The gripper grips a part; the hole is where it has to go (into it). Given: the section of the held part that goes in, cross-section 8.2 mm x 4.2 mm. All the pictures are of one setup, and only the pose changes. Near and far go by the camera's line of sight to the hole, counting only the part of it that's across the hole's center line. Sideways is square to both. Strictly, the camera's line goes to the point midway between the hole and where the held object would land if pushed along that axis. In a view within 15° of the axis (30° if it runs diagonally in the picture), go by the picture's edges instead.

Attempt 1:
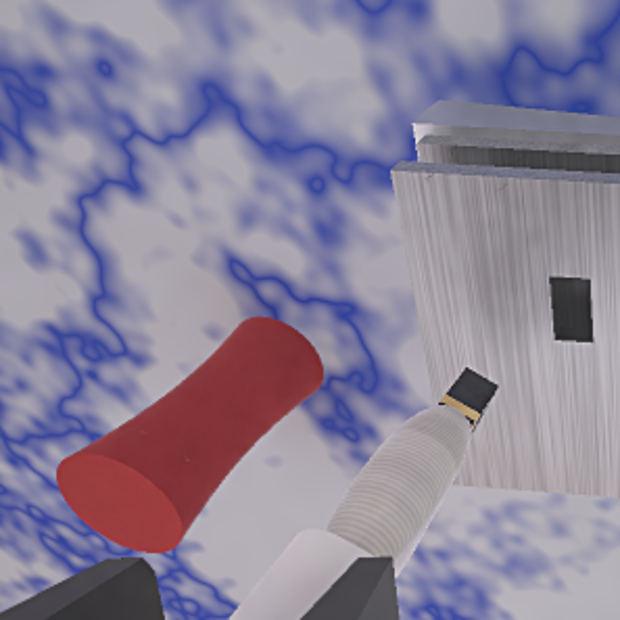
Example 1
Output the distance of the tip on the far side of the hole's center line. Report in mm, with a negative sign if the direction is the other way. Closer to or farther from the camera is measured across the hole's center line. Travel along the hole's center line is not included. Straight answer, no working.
10
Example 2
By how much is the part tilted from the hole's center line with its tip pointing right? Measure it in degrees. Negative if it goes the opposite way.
7
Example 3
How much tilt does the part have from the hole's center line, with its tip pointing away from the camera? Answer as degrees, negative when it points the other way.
-4
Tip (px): (471, 398)
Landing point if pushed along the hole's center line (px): (496, 347)

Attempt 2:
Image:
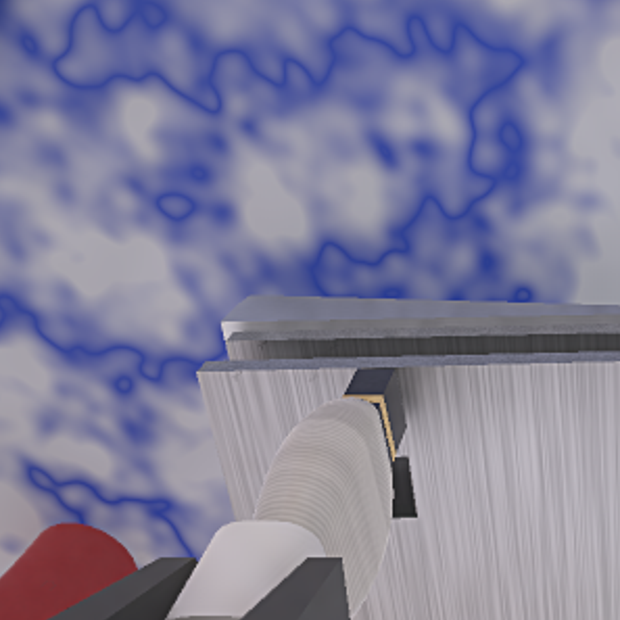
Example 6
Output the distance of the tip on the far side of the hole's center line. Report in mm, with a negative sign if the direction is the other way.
-12
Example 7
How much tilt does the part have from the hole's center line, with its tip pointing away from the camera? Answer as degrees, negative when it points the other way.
-9
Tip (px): (383, 396)
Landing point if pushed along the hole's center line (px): (385, 393)

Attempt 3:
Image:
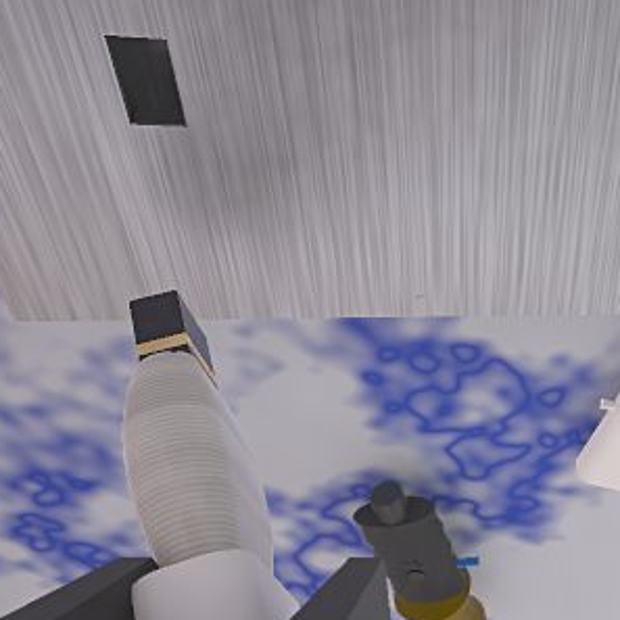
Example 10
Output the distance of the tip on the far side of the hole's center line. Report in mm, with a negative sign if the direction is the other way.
18
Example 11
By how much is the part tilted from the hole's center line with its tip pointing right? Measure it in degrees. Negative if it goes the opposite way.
-17
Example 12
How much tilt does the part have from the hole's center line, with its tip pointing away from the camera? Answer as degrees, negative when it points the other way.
-5
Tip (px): (168, 317)
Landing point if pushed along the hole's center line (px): (187, 245)
